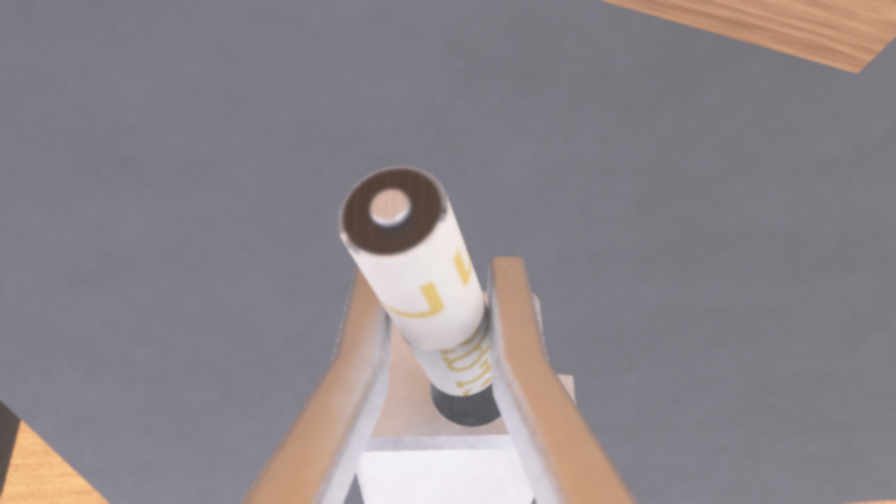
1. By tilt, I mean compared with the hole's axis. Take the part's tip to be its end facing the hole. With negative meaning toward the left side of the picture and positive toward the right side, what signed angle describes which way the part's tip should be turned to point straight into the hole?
-11°
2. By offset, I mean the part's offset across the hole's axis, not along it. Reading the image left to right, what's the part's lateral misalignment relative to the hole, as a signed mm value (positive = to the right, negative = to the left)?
-1.8 mm
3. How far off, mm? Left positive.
1.8 mm
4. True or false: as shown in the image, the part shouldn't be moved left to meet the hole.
True
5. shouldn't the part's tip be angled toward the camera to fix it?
yes
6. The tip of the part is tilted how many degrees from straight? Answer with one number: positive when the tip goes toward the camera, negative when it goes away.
-5°
